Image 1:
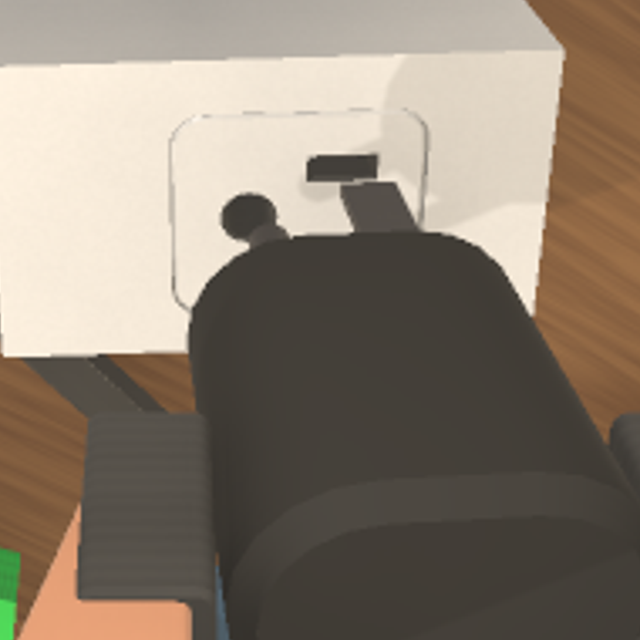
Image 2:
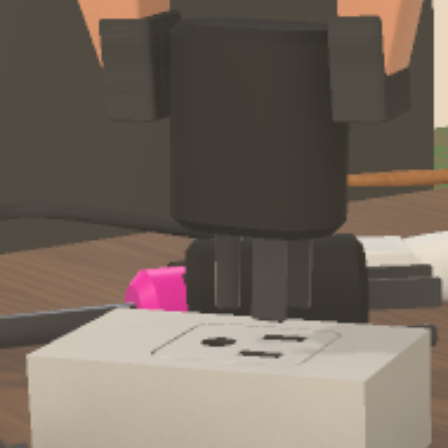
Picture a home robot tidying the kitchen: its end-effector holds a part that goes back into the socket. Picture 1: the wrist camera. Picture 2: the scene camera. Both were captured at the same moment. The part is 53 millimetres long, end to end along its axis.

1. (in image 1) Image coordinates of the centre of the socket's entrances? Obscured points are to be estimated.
(297, 216)
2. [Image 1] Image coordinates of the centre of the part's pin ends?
(319, 237)
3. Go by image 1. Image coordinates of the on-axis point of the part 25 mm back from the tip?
(368, 377)
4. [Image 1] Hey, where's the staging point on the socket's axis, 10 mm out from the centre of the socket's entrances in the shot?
(309, 264)
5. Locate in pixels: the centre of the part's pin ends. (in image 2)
(256, 311)
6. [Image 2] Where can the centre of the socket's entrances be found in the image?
(247, 344)
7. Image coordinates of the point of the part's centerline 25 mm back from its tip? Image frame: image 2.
(258, 178)
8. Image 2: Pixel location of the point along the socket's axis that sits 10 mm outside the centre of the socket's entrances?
(245, 292)
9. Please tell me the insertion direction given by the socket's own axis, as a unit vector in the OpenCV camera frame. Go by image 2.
[0.01, 0.95, 0.32]
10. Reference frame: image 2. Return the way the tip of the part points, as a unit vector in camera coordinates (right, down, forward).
[-0.03, 0.95, 0.30]
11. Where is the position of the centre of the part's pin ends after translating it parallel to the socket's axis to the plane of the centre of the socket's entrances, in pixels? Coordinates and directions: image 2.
(257, 343)
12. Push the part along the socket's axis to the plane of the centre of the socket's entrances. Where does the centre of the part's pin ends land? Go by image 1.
(311, 208)
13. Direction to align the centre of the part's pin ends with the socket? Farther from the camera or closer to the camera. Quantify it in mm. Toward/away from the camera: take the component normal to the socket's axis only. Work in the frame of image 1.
1 mm farther
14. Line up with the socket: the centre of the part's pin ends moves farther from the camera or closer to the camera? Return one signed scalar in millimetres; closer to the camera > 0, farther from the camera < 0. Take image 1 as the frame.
-1
